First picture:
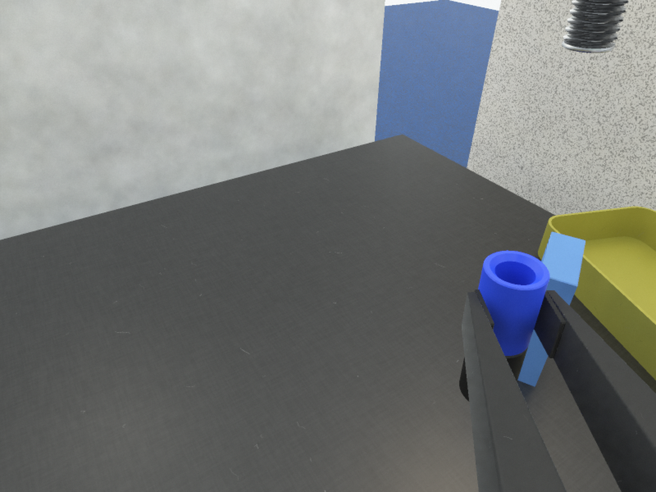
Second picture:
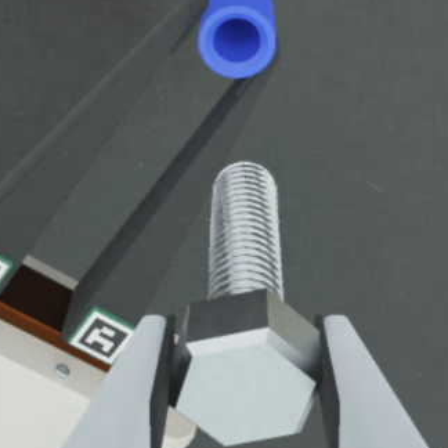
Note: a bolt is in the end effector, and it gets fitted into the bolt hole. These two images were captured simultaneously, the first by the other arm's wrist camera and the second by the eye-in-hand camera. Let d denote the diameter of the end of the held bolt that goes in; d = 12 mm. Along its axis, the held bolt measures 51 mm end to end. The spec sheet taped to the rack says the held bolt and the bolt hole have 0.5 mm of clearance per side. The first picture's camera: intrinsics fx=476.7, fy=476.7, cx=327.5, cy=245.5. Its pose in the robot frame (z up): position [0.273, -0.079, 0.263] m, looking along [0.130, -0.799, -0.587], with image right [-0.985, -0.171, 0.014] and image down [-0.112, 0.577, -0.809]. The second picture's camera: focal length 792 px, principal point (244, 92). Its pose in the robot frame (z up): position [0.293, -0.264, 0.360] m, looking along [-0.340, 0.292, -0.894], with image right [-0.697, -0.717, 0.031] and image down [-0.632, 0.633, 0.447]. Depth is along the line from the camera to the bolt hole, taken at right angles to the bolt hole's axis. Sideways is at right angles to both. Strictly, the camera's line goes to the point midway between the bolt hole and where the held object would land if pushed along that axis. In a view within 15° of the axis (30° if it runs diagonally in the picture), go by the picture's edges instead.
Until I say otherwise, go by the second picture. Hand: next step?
Shift the bolt 2.2 mm to the left and 2.2 mm toward the viewer. Then guide it straight in.

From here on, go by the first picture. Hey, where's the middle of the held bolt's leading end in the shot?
(587, 47)

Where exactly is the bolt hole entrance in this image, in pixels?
(516, 268)

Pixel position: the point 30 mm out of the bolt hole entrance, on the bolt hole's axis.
(537, 187)

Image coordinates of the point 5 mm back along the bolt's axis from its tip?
(593, 24)

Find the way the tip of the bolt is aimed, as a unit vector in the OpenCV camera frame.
[0.02, 0.81, 0.59]

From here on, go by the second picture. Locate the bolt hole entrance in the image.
(236, 43)

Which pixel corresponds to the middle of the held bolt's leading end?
(244, 187)

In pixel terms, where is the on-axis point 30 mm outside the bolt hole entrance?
(235, 90)

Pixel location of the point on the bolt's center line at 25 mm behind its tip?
(244, 270)

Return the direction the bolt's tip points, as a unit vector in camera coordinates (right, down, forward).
[0.00, -0.43, 0.90]

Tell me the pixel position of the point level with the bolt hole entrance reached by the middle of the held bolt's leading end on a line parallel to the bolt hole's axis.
(244, 51)

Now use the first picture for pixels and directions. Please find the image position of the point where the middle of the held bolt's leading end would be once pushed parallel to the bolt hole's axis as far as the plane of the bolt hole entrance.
(526, 269)

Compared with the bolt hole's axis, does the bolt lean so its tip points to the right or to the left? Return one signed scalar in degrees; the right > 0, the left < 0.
0

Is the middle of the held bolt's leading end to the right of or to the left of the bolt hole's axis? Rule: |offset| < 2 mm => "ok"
Right
